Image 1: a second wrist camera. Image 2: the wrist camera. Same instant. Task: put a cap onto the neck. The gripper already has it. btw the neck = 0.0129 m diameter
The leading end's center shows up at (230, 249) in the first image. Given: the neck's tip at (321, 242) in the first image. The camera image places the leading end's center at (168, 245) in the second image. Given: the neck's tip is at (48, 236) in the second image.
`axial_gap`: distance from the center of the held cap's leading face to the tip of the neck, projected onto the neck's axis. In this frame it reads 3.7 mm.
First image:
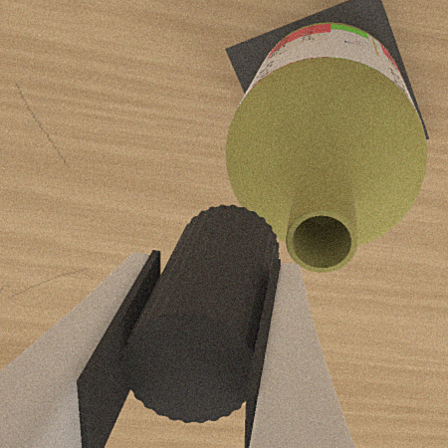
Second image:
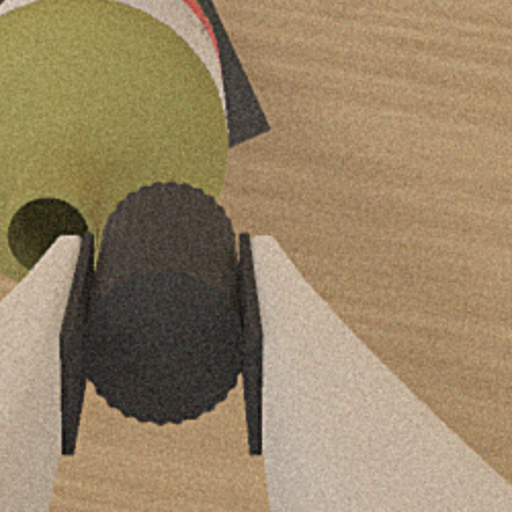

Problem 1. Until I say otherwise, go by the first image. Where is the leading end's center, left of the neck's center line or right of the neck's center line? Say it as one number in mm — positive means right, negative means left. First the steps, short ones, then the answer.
Leading end at (230, 249), neck at (321, 242)
Gap along the axis ≈ 3.7 mm
Pushed straight on, it lands at (234, 237)
Its miss has a component of 87.0 px left
Scale that way ≈ 5.65 px/mm
Offset = 87.0 / 5.65 = 15.4 mm
Final answer: -15.4
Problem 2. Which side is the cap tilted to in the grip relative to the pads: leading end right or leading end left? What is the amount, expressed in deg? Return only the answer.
0°
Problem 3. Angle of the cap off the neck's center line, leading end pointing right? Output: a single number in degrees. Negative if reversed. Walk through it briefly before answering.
Leading end at (230, 249)
20 mm back along its center line: (203, 328)
If it were straight, that would be at (203, 328)
The difference has a component of 0.2 px right
At about 7.36 px/mm, that's 0.2 / 7.36 = 0.0 mm
Its rear end leans asin(0.0 / 20) = 0° that way
Final answer: 0
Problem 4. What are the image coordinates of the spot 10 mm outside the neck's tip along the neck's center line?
(320, 275)
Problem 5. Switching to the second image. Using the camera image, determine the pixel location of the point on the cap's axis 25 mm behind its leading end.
(164, 337)
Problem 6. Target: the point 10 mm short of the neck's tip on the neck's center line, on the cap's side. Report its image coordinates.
(38, 267)
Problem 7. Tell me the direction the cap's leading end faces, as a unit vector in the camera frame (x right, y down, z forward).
[0.00, -0.16, 0.99]
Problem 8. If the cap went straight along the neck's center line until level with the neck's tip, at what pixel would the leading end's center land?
(169, 234)
